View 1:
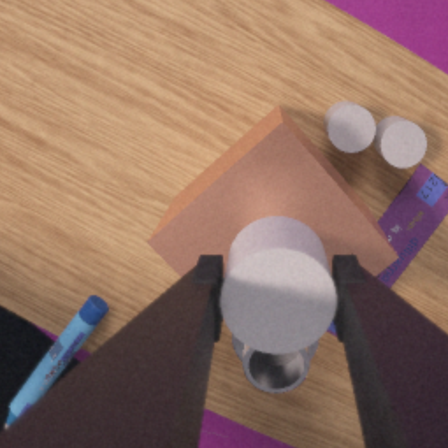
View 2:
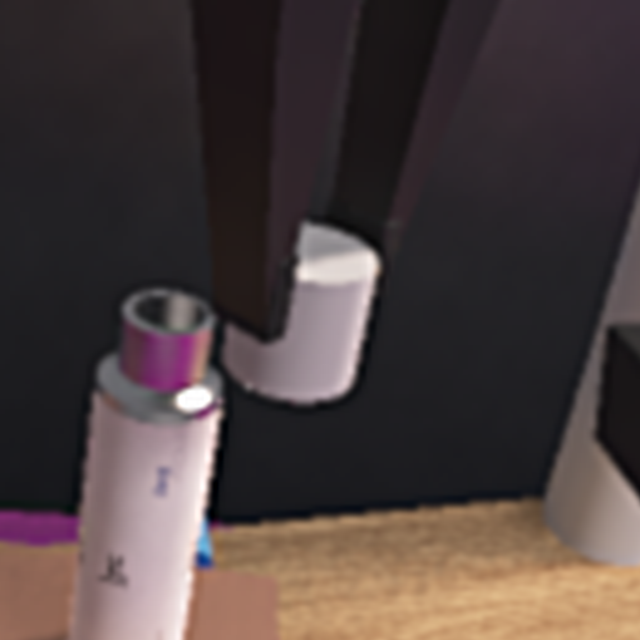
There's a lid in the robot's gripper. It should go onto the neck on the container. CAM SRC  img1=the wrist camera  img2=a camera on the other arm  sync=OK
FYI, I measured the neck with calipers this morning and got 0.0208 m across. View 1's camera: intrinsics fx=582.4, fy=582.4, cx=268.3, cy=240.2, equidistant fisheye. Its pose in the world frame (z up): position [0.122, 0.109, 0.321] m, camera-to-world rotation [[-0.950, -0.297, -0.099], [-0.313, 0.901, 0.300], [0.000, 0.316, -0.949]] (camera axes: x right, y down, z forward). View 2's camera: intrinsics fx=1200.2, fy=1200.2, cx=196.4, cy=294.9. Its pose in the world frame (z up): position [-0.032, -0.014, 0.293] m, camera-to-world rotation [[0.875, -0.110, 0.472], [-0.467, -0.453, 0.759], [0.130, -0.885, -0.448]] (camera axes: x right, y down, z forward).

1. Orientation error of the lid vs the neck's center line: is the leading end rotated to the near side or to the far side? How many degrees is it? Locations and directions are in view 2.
0°

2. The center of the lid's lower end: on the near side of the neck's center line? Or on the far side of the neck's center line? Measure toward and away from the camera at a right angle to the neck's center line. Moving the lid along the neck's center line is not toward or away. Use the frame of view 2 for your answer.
Near side

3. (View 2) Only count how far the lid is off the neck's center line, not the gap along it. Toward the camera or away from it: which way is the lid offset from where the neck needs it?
Toward
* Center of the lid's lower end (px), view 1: (277, 263)
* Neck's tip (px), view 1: (276, 365)
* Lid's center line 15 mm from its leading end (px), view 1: (277, 283)
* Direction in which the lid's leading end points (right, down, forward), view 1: [0.00, -0.32, 0.95]
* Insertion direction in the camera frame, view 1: [0.00, -0.32, 0.95]
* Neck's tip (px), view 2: (169, 311)
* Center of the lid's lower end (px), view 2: (287, 366)
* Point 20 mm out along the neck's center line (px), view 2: (180, 232)
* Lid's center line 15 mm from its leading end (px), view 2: (299, 303)
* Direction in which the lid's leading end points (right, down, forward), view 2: [-0.13, 0.88, 0.45]
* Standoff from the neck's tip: 2.9 mm
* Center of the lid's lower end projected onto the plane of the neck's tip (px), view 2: (285, 378)
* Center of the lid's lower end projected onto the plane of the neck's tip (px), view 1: (276, 259)

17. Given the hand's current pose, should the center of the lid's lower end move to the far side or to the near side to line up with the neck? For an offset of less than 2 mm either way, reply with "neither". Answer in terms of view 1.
Far side

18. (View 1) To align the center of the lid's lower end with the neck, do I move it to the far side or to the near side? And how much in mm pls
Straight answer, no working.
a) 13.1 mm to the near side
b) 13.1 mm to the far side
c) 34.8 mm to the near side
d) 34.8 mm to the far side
d
